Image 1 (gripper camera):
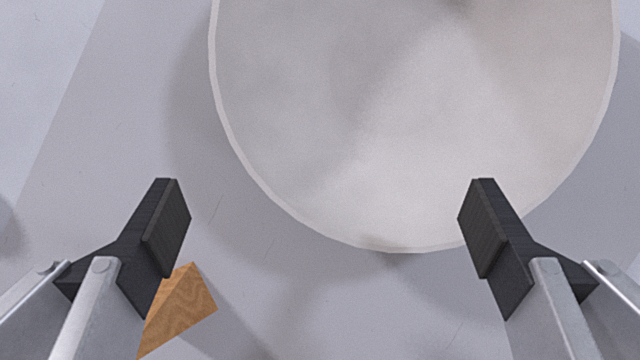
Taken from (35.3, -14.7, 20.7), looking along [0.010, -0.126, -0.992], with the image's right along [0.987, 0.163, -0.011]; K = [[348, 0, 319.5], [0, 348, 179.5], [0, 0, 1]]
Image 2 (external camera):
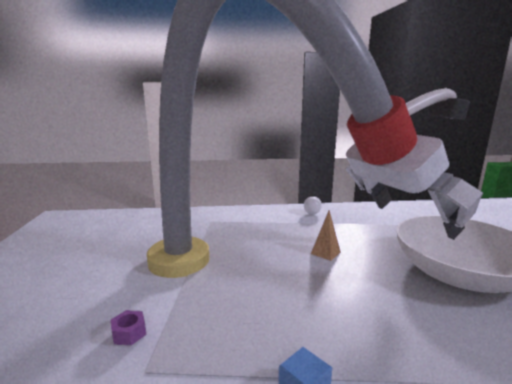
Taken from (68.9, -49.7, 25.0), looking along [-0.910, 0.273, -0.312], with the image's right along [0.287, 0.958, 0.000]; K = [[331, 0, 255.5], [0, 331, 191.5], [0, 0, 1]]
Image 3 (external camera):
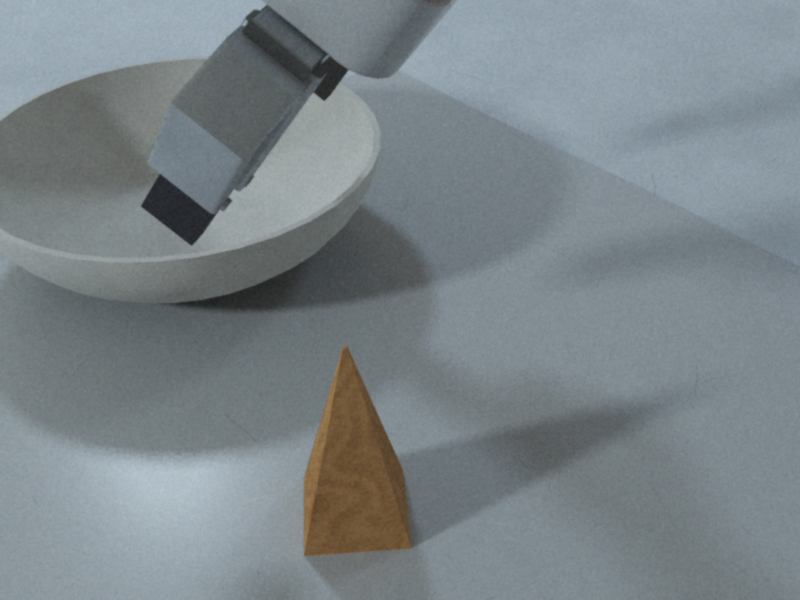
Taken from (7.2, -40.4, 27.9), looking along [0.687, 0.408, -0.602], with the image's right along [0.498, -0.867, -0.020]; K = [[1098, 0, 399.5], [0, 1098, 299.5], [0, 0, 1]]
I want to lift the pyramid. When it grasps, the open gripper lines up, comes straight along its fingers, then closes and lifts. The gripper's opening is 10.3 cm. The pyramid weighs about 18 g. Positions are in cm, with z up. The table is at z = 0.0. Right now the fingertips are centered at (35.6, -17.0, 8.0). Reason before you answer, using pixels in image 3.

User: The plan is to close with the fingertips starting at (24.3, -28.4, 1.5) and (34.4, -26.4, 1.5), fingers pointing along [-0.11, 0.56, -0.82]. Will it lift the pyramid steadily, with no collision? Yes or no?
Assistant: Open fingertips: (353, 589) and (452, 372)
Their height above the table: 1.5 cm
Way in: clear.
The fingers overlap it by 1.1 cm from their tips.
They meet a corner or a slope.
That's too steep for friction to hold.
Answer: No
